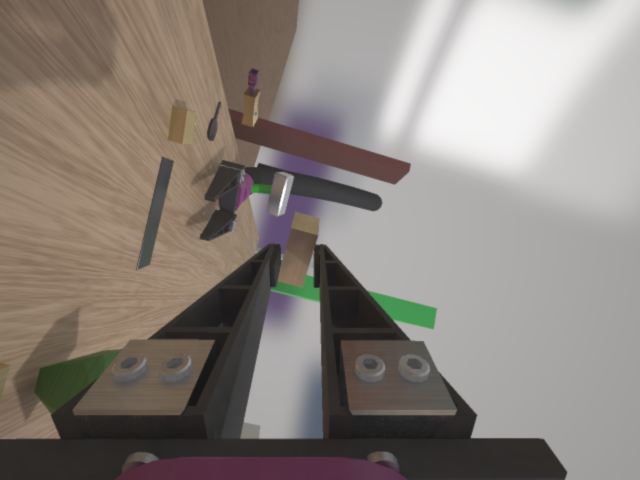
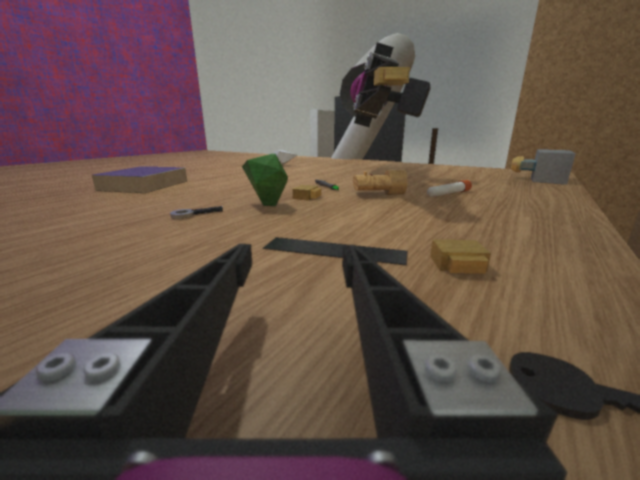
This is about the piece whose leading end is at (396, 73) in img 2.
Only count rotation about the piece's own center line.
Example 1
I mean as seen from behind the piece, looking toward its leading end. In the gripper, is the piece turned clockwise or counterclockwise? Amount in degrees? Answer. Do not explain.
15° clockwise
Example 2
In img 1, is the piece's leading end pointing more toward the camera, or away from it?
Away
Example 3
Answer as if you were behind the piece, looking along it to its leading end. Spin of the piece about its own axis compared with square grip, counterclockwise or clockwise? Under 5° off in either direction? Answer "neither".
Clockwise
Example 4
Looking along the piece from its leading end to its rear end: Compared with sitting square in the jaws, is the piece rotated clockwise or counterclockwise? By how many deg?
15° counterclockwise
